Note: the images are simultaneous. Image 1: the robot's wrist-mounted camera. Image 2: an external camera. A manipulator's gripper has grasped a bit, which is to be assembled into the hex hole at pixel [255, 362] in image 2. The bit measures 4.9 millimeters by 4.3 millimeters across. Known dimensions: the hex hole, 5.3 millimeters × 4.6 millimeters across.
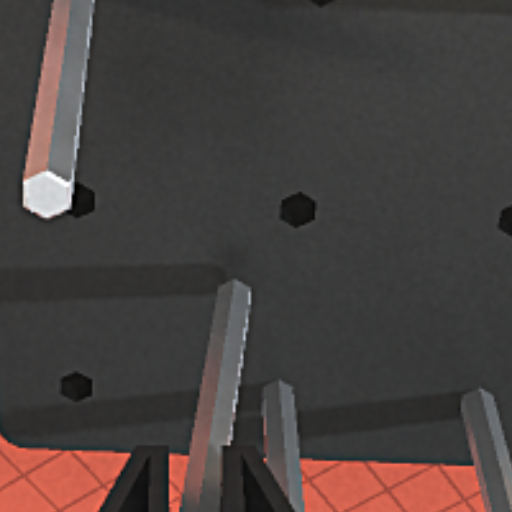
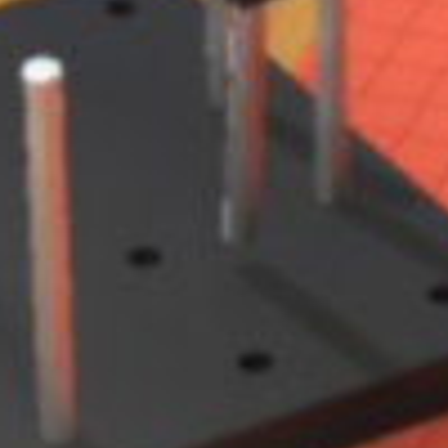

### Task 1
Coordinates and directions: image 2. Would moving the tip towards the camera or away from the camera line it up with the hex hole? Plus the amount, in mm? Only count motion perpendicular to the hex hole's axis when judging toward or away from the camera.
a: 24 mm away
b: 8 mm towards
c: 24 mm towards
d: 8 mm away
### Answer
c

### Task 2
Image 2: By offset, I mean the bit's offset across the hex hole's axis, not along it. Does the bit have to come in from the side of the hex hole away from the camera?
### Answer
Yes

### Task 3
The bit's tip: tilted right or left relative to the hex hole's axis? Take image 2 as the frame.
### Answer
Left

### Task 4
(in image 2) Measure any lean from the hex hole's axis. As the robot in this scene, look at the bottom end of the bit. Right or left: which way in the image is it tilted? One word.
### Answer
left

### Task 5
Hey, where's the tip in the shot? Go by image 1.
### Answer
[234, 294]

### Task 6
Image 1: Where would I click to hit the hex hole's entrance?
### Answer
[77, 200]

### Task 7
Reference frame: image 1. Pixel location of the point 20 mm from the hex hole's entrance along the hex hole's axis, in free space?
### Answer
[68, 280]

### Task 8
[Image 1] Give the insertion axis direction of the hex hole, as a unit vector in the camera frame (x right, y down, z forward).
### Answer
[0.00, -0.65, 0.76]

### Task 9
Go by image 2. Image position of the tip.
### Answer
[240, 234]

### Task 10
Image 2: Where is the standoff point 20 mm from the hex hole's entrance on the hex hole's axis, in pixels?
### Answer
[253, 234]

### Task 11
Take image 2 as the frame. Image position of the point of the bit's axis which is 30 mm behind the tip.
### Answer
[248, 56]

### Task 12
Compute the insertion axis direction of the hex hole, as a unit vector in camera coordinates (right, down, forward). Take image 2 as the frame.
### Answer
[0.01, 0.79, 0.61]

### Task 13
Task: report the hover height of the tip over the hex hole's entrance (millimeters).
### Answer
4 mm

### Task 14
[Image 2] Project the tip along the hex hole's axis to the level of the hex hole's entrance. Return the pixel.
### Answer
[240, 261]

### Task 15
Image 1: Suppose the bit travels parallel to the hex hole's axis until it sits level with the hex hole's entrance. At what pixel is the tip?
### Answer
[233, 277]

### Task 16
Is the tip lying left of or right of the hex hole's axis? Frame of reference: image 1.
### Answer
Right
